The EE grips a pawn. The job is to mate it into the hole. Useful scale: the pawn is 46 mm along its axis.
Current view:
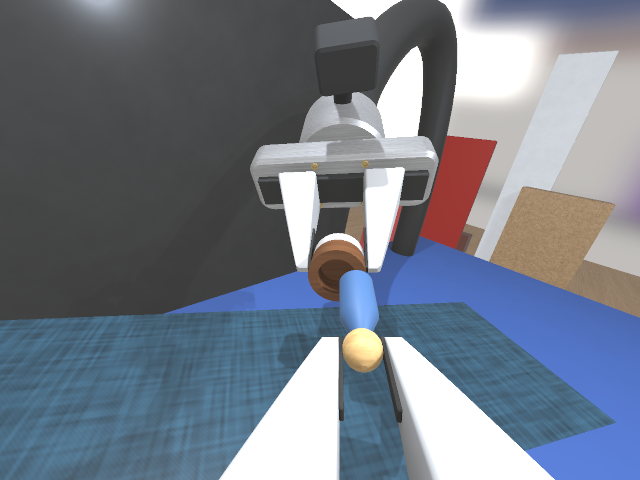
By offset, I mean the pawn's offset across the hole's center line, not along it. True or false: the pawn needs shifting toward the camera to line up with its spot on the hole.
True
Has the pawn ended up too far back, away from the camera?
Yes
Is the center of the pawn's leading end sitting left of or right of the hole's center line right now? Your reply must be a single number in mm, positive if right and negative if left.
10
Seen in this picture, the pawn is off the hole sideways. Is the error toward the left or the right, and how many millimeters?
Toward the right, 10 mm
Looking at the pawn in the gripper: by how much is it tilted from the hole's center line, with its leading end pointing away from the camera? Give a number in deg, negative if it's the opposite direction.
-6.3
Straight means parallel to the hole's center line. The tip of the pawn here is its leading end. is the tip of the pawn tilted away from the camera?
no
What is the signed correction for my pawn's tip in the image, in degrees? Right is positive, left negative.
2.9°
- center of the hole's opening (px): x=336, y=276
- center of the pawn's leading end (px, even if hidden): x=355, y=283
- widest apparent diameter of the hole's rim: 39 px
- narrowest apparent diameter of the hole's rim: 34 px
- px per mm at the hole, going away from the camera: 1.8
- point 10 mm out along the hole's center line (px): x=335, y=287
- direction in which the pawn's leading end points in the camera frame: [0.06, -0.47, 0.88]
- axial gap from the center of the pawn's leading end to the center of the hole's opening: 2 mm
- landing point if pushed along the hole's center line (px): x=355, y=281
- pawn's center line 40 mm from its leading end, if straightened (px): x=357, y=342
